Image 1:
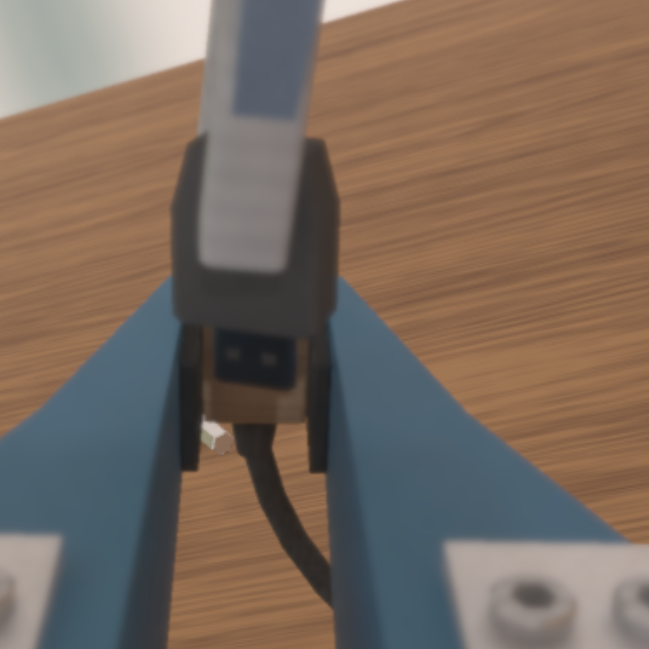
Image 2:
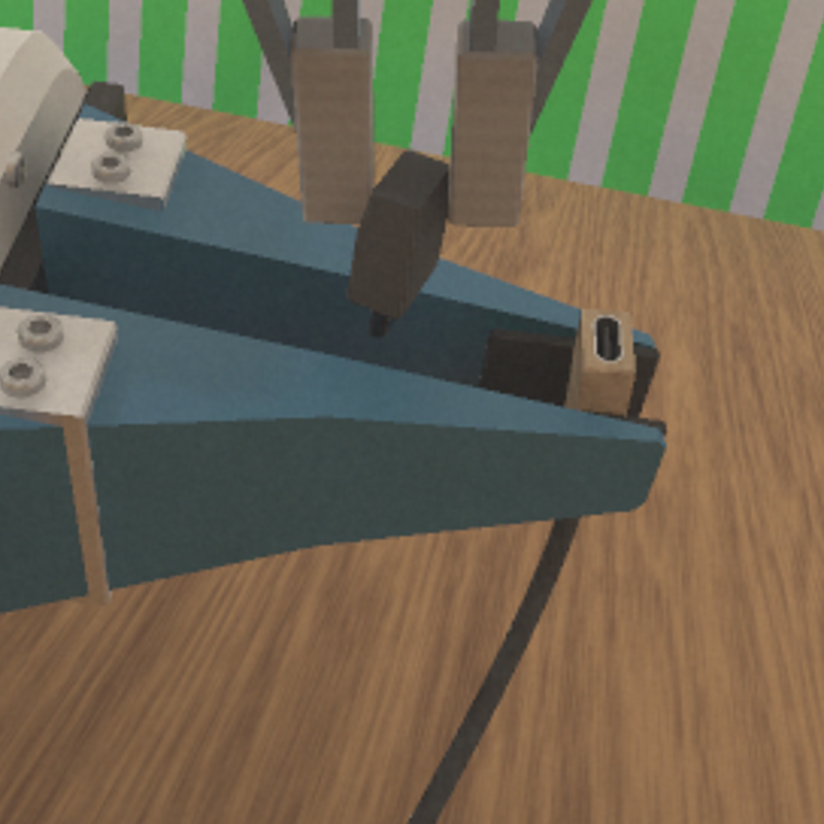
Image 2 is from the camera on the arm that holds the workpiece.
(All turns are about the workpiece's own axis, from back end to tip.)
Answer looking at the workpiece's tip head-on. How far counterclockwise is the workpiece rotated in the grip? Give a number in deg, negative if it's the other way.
+22

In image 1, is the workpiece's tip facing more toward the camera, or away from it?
Away
